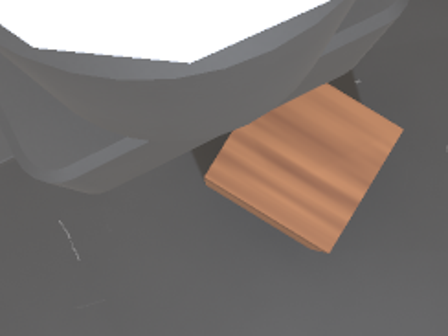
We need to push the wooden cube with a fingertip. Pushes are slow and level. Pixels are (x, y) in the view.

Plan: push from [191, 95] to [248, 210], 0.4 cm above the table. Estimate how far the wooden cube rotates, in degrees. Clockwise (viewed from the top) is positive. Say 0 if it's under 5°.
-45
